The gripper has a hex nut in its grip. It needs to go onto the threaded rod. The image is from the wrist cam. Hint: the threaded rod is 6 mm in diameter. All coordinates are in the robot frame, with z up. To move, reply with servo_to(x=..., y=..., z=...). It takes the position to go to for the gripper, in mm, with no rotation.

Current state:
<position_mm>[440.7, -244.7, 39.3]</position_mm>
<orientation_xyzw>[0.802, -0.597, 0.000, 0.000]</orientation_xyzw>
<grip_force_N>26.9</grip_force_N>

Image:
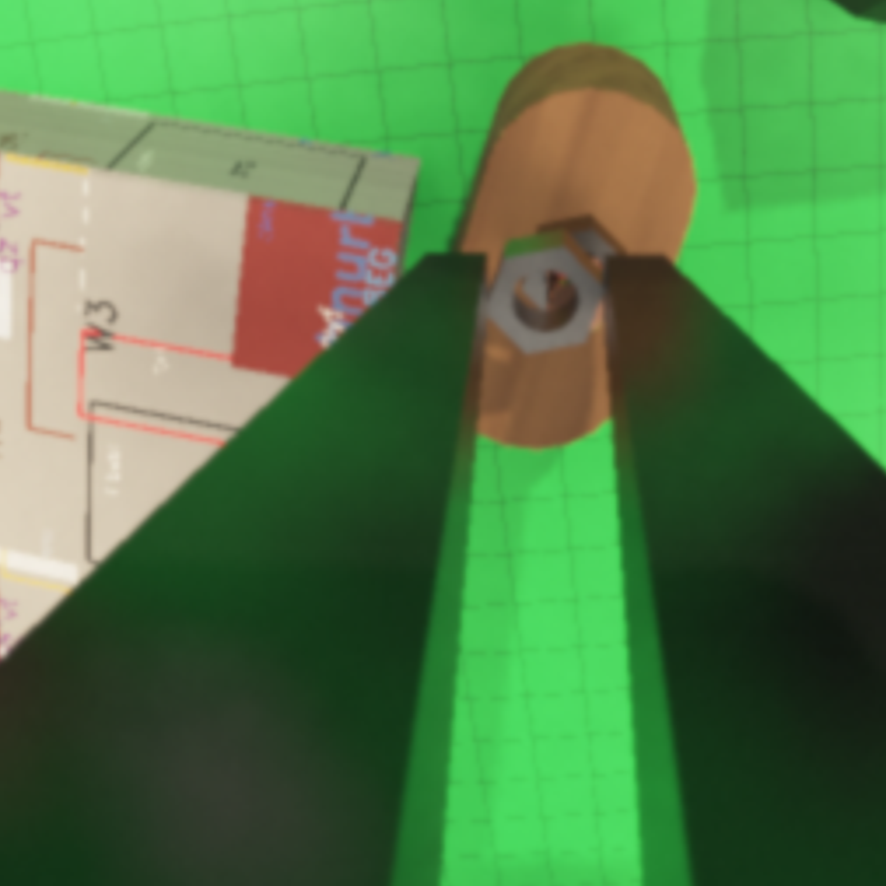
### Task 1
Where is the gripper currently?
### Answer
[440.7, -244.7, 39.3]
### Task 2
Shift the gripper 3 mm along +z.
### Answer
servo_to(x=440.7, y=-244.7, z=42.3)
